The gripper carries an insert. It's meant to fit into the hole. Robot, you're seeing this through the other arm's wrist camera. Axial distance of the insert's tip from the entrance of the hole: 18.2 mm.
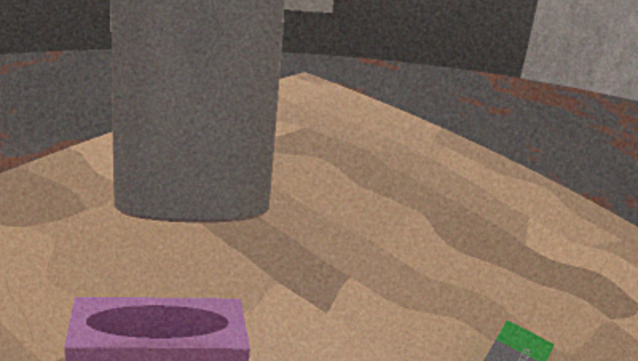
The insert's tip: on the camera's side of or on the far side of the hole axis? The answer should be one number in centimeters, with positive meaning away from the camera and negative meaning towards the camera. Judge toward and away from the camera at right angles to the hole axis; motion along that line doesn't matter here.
0.01
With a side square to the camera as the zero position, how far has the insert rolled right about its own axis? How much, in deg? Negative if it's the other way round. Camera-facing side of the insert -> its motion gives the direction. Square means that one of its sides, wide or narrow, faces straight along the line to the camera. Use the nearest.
3.0
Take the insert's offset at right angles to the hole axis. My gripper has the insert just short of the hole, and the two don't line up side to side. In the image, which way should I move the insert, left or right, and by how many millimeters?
Left, 4.7 mm
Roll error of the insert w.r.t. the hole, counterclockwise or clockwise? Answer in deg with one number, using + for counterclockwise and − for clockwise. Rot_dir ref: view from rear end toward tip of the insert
0.0
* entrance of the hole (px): (157, 321)
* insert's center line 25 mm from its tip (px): (197, 35)
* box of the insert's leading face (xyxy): [121, 201, 261, 222]
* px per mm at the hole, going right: 6.5
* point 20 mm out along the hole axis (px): (158, 199)
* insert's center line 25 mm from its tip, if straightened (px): (197, 35)
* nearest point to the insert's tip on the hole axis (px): (158, 211)
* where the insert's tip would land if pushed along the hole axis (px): (187, 321)
